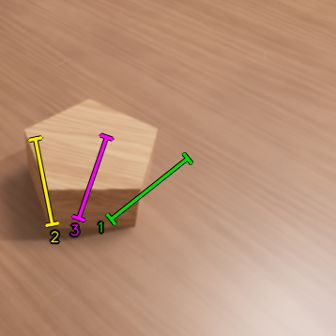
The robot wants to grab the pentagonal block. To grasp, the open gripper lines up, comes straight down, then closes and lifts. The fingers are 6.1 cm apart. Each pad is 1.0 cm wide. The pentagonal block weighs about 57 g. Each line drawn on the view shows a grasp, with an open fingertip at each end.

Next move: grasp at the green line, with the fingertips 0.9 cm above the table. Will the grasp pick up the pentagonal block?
No
